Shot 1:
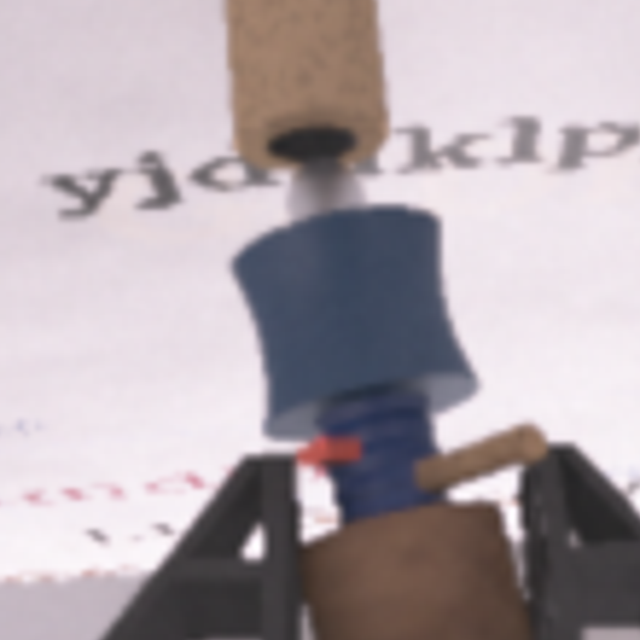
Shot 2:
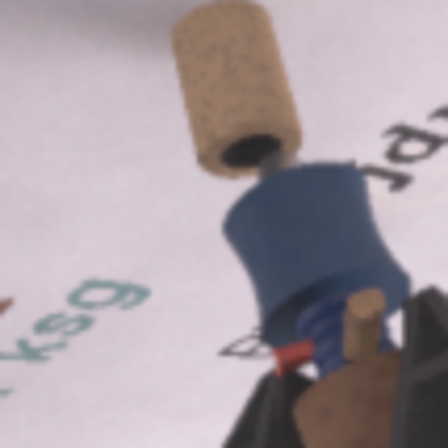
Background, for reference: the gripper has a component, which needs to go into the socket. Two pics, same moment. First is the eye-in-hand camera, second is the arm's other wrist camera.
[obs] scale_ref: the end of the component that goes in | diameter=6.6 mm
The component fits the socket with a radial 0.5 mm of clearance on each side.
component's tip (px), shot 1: (318, 169)
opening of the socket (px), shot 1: (312, 144)
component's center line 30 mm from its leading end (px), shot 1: (397, 525)
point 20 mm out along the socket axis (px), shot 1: (333, 387)
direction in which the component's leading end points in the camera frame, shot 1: [-0.21, -0.95, 0.22]
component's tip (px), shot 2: (276, 161)
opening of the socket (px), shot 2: (251, 152)
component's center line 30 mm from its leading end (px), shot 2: (368, 386)
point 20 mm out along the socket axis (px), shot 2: (293, 309)
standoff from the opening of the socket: 1 mm
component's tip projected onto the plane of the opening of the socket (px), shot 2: (275, 156)
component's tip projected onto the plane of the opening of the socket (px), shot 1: (318, 160)

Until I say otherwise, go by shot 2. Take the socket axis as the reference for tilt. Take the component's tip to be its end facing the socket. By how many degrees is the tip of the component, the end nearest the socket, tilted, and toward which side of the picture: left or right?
5° to the left

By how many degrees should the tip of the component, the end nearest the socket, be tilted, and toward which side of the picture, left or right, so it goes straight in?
5° to the right

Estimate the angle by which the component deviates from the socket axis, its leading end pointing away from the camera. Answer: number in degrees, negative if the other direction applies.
5

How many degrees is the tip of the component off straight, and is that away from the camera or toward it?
5°, away from the camera

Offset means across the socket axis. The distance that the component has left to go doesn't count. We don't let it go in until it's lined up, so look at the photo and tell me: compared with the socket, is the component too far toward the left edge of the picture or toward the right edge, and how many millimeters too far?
Toward the right edge, 3 mm

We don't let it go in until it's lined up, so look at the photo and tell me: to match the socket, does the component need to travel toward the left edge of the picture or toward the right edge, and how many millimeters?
Toward the left edge, 3 mm

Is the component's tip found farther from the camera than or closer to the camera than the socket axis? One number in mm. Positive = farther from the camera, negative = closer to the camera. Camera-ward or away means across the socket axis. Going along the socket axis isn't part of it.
2

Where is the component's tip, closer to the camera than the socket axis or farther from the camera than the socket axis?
farther
